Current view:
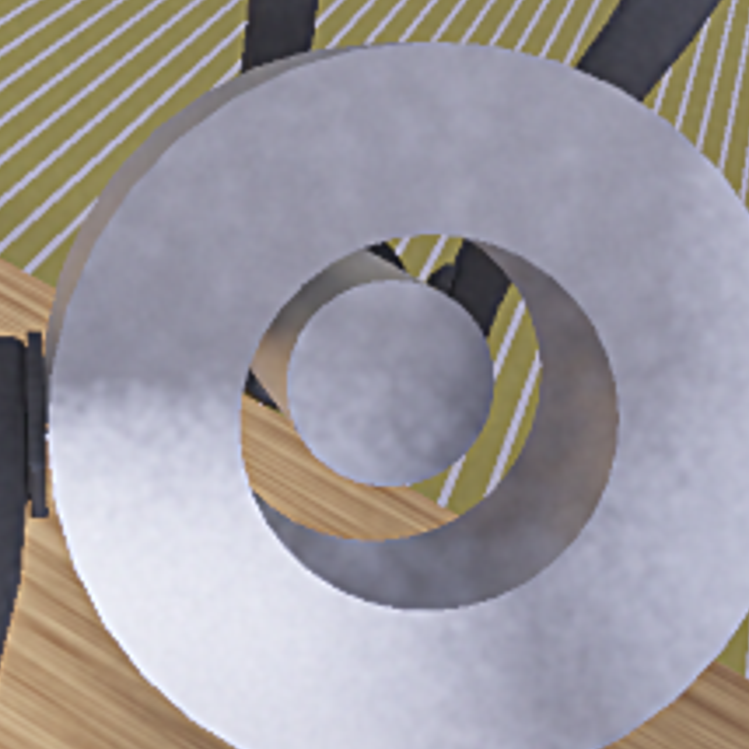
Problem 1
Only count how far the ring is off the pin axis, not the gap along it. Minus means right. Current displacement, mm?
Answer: 2.7 mm
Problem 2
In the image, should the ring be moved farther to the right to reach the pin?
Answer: Yes
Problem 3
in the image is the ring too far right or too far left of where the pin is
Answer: too far left
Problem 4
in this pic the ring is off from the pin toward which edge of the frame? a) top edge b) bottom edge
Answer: a
